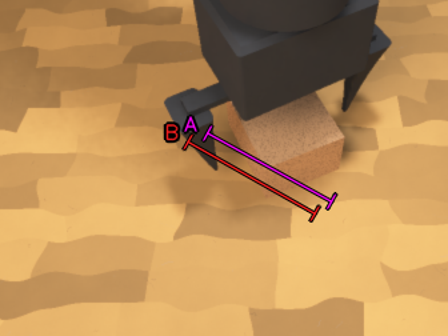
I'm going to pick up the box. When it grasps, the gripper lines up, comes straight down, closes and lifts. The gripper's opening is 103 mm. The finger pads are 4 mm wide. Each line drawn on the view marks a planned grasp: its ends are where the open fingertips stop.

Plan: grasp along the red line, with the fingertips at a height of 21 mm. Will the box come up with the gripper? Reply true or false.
false
